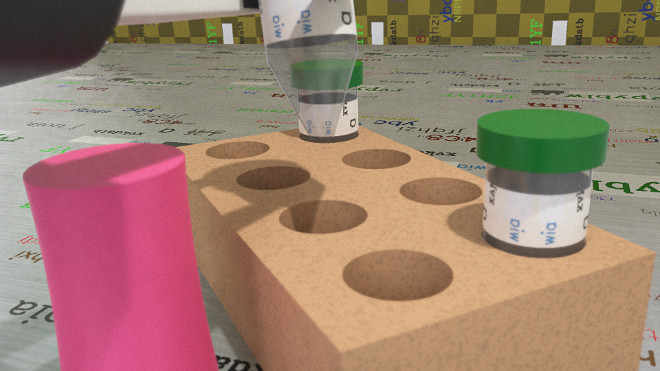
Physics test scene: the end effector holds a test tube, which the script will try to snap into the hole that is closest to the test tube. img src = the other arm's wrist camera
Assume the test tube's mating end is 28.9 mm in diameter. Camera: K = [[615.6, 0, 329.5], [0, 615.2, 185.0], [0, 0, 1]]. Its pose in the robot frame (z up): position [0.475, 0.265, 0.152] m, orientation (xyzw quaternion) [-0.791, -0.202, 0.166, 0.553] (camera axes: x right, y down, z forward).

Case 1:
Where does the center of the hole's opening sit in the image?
(323, 215)
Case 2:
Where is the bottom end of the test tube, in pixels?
(322, 138)
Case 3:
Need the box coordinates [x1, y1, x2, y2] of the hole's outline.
[278, 200, 367, 233]
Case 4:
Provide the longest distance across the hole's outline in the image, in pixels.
89
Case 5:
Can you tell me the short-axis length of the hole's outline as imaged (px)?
34
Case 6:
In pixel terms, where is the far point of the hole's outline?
(322, 200)
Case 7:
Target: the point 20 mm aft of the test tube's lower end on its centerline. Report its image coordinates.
(314, 75)
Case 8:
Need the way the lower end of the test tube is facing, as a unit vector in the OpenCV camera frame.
[0.12, 0.99, 0.12]
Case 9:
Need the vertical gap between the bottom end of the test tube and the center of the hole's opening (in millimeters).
26
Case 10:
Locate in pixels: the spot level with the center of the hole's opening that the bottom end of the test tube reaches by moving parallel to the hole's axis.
(325, 214)
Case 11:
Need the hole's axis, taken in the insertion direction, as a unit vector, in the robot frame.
[0.00, 0.00, -1.00]
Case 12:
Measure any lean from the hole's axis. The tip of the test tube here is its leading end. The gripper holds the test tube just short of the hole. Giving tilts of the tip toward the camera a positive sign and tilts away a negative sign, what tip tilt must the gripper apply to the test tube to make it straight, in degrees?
-12°
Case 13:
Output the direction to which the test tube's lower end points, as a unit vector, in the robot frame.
[0.17, -0.14, -0.97]
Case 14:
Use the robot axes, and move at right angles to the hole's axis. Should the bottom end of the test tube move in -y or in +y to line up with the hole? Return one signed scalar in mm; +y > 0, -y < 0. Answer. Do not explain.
-2
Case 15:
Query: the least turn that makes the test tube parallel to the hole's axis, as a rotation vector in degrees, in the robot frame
[8, 10, 0]
